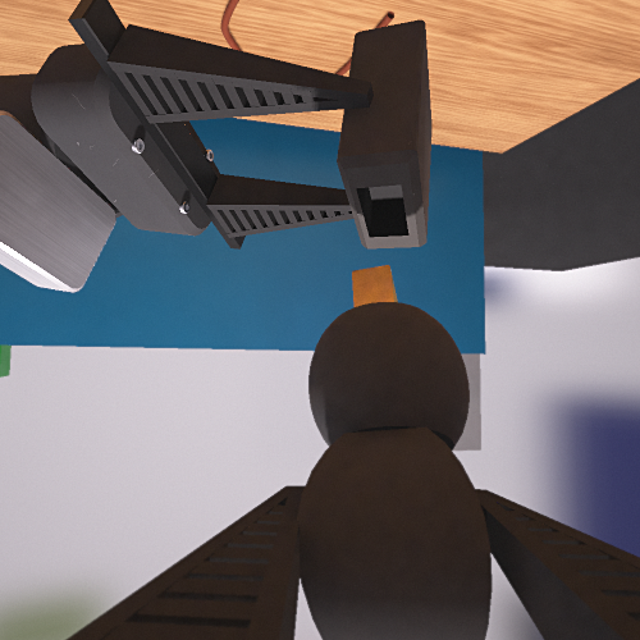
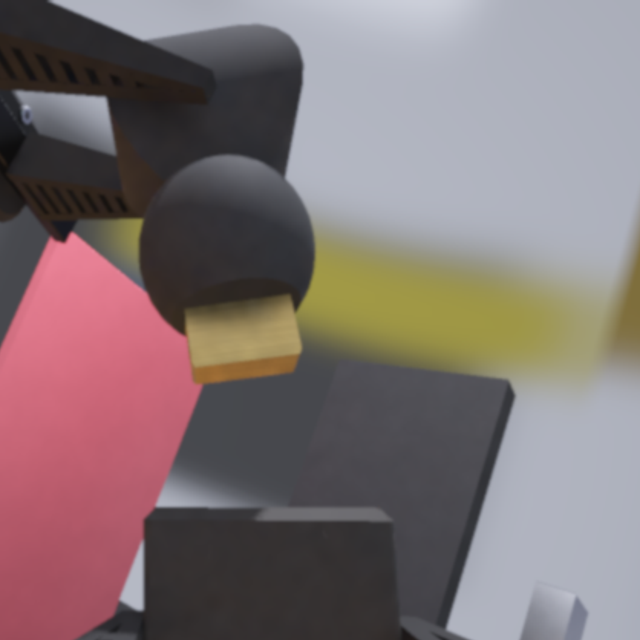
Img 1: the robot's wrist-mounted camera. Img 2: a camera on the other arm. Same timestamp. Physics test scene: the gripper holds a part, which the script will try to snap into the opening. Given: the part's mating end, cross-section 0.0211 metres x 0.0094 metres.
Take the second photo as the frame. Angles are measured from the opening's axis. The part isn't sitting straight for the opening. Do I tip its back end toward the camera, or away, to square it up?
Toward
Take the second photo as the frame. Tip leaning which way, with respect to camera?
Toward the camera.
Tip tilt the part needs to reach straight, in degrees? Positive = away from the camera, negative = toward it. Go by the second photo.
+9°
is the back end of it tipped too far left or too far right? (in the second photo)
left
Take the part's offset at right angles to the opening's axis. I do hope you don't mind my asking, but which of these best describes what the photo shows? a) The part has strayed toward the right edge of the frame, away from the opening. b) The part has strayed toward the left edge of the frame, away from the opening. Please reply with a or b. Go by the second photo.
b
